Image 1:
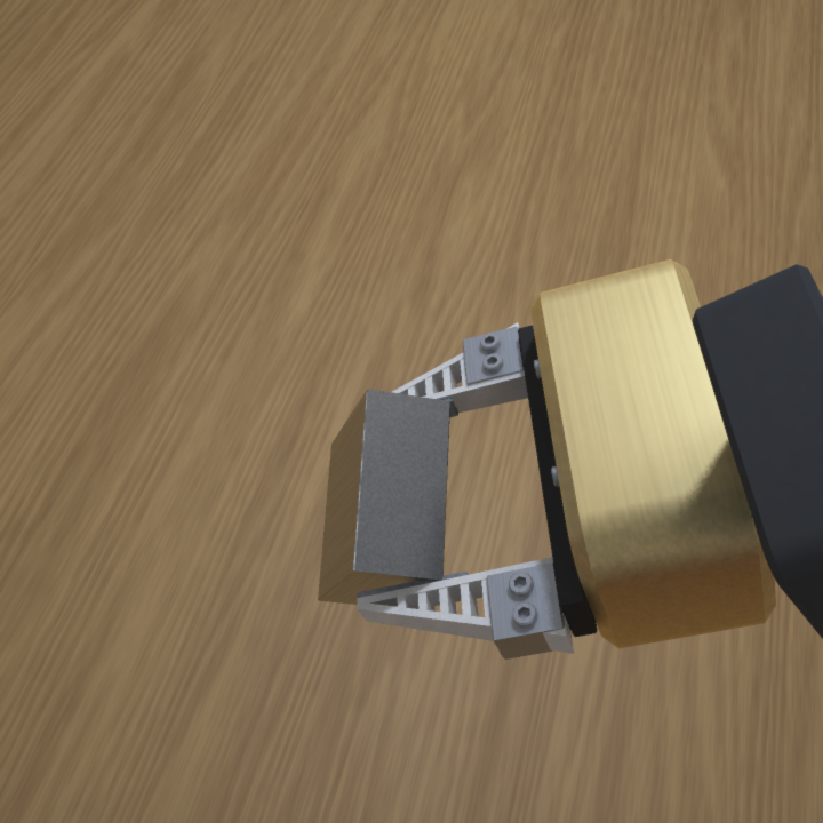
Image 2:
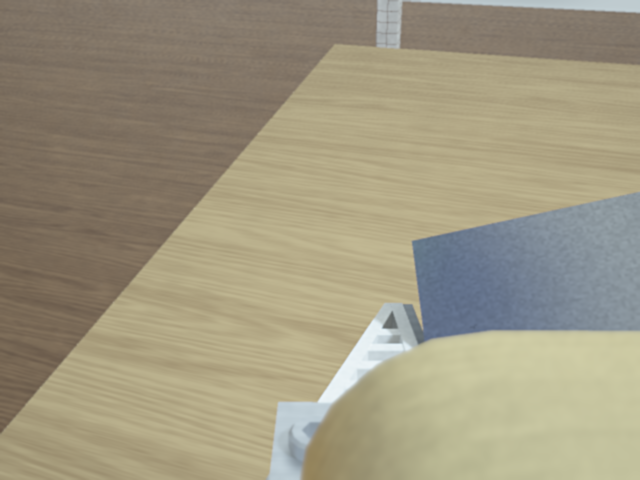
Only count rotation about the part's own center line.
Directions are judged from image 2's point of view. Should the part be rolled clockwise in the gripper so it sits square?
yes

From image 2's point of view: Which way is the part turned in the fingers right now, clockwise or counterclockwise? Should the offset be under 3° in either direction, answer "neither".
counterclockwise

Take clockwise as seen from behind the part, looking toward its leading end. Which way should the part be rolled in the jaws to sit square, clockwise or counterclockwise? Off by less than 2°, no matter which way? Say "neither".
clockwise

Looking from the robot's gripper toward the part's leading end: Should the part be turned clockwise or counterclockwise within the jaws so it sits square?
clockwise
